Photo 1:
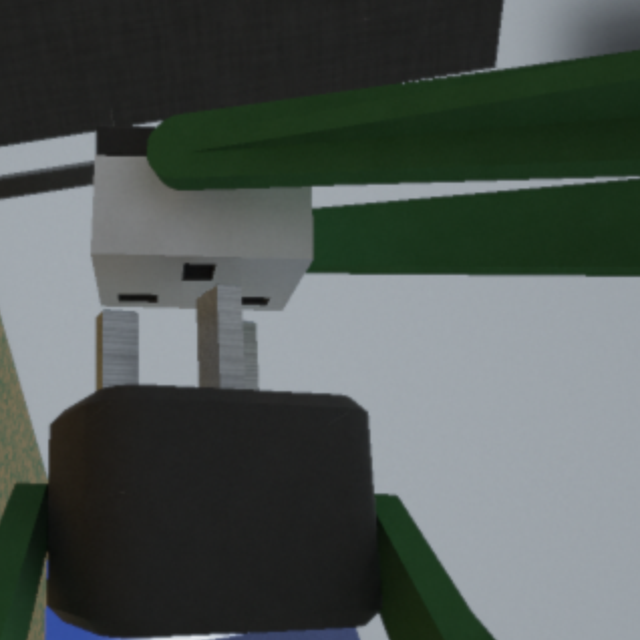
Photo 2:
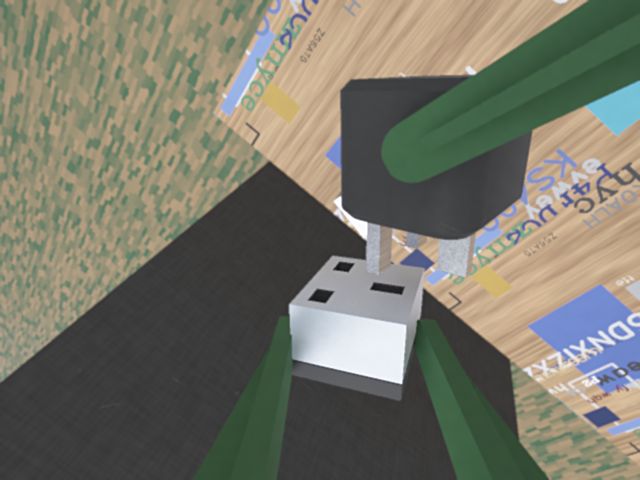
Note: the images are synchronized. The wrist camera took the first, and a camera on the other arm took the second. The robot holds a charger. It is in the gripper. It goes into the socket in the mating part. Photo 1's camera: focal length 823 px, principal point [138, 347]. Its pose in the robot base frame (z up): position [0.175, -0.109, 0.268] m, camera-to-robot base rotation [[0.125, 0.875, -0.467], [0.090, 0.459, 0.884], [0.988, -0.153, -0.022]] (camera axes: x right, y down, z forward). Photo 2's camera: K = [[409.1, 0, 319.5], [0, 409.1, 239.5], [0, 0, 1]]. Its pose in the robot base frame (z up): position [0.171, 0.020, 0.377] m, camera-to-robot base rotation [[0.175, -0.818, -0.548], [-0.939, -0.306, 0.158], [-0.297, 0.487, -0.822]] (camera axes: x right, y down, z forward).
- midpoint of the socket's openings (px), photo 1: [196, 285]
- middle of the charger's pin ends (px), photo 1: [198, 302]
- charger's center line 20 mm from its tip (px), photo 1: [202, 424]
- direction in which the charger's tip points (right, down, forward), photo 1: [-0.01, -0.97, 0.22]
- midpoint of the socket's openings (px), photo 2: [363, 284]
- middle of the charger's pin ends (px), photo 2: [428, 265]
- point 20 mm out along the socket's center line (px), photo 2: [365, 221]
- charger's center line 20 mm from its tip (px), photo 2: [433, 196]
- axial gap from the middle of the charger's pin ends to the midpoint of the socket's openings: 9.0 mm
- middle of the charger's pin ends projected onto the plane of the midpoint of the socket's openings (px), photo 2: [425, 293]
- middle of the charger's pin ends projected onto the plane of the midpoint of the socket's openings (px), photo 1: [199, 251]
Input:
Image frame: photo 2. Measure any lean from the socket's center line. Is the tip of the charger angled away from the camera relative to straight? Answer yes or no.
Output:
yes
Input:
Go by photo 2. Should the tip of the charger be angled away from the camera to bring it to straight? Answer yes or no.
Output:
no
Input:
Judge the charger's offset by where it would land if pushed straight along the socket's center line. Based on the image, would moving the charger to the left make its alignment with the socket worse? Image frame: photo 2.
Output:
No
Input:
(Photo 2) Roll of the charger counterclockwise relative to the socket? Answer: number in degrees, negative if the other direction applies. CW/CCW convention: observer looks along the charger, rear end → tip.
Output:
-20
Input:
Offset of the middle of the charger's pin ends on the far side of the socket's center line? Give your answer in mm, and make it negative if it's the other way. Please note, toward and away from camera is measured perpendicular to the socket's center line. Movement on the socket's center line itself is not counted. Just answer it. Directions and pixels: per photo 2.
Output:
-2.5
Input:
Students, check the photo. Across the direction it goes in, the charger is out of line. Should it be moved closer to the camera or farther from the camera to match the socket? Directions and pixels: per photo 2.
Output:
Farther
